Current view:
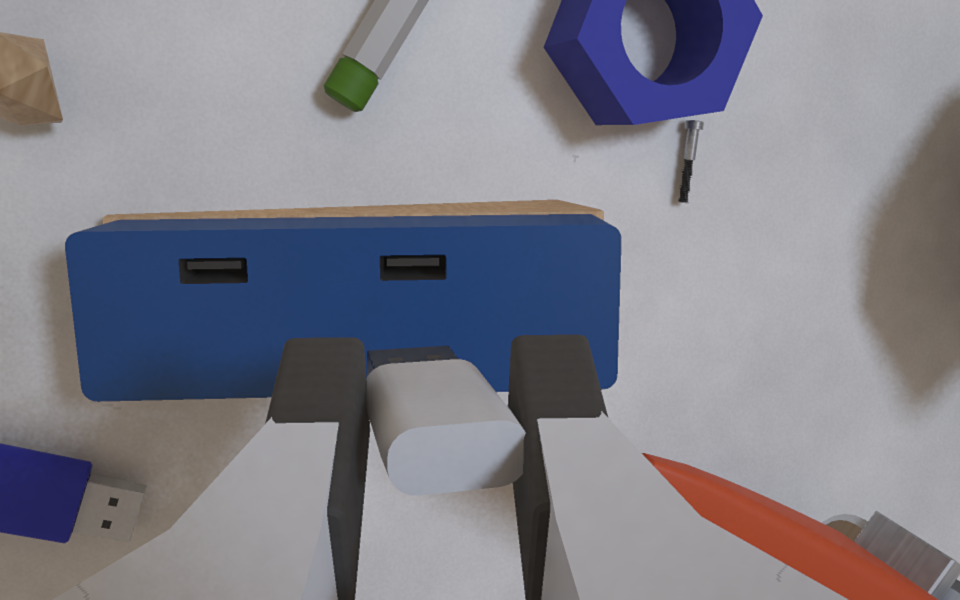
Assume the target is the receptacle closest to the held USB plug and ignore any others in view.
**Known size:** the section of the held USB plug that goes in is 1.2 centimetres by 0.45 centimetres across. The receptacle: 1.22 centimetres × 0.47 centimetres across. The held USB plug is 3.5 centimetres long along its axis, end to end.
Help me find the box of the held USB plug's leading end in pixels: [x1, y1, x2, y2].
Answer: [366, 344, 449, 380]
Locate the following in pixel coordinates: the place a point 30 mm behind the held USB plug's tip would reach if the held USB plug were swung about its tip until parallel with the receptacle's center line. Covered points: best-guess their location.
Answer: [399, 440]
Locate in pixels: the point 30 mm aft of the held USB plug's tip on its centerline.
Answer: [450, 440]
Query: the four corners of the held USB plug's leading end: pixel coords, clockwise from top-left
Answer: [366, 350], [449, 344], [449, 374], [367, 380]
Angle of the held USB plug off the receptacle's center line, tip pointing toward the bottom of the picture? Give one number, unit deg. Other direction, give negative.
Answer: 0
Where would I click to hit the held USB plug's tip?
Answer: [408, 362]
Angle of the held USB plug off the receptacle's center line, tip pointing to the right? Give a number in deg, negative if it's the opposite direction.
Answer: -11
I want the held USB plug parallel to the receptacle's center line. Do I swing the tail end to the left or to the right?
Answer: left
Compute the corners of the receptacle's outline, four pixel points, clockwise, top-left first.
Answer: [379, 255], [446, 254], [446, 279], [380, 280]
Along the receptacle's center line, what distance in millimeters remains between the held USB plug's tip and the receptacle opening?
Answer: Unclear when looking along the axis: probably 22 to 38 mm. A side view would help.
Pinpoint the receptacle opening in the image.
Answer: [413, 267]
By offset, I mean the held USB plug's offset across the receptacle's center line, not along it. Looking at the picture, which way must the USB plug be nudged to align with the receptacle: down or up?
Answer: Up
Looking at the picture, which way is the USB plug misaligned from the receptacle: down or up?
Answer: Down
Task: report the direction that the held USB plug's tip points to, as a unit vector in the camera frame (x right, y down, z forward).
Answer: [-0.24, -0.21, 0.95]
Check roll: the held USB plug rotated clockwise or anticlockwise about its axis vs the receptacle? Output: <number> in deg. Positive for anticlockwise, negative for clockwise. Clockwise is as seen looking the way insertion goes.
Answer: 0
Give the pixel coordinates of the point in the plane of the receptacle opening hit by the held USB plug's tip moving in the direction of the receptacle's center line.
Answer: [414, 309]
